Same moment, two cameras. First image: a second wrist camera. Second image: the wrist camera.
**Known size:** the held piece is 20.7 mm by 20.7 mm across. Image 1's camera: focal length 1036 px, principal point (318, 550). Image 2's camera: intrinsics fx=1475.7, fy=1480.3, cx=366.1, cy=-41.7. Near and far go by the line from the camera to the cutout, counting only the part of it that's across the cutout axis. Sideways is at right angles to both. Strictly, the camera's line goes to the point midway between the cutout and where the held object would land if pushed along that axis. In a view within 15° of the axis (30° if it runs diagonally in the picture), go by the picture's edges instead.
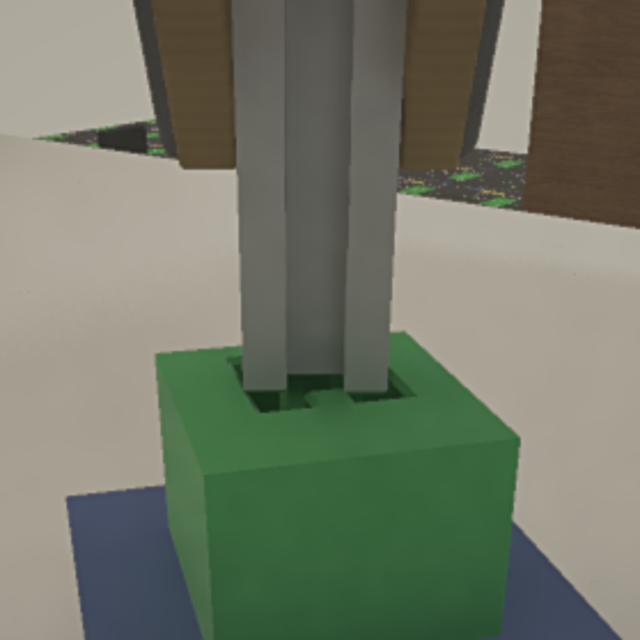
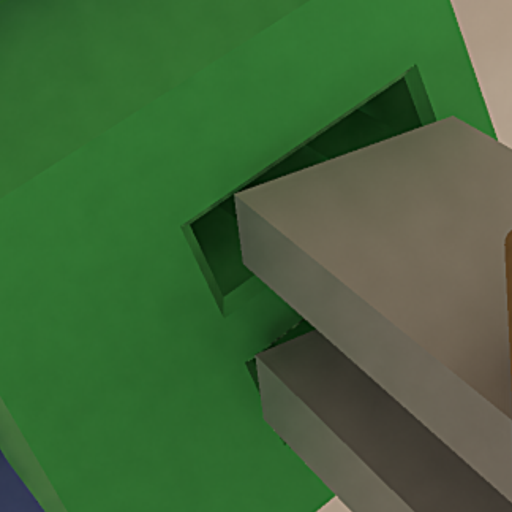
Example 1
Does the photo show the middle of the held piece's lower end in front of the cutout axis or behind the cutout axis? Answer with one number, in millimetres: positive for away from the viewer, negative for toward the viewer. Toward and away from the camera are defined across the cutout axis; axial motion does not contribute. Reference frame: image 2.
-1
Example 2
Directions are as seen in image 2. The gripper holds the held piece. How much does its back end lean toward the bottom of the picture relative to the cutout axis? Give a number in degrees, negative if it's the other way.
2.3
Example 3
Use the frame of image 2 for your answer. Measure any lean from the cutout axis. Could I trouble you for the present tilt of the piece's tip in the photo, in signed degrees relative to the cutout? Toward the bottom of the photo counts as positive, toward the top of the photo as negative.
-2.3°
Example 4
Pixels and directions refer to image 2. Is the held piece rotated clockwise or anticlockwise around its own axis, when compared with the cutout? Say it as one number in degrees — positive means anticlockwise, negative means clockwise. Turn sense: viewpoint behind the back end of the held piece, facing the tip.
-15.3
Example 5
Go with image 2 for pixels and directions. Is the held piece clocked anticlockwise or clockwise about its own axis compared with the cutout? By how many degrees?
15.3 deg clockwise
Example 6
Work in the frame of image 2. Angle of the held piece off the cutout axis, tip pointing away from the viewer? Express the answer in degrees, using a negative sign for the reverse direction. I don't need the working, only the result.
1.0
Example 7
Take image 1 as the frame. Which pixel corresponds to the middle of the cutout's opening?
(316, 376)
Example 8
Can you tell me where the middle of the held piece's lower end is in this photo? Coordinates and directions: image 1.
(315, 367)
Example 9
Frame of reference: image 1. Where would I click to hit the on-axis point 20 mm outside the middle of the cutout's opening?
(316, 244)
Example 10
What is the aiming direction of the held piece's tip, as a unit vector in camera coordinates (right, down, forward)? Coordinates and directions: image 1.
[-0.01, 0.84, 0.54]
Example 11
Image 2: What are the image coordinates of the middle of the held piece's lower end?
(355, 262)
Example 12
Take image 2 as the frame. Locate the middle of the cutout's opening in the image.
(350, 255)
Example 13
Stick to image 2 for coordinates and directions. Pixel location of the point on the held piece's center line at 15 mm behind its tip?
(458, 342)
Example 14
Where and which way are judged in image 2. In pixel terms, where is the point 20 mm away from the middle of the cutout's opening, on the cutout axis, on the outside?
(498, 356)
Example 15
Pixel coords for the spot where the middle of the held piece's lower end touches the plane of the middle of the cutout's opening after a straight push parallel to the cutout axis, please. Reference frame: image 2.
(344, 255)
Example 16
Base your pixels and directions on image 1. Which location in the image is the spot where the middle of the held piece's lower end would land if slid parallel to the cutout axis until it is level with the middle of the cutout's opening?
(315, 377)
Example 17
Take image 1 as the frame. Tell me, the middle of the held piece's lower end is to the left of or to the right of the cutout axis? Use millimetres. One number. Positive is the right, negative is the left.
0
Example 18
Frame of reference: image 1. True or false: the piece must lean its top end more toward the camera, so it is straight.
False
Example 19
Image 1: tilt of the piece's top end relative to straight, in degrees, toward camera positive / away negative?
+2.4°
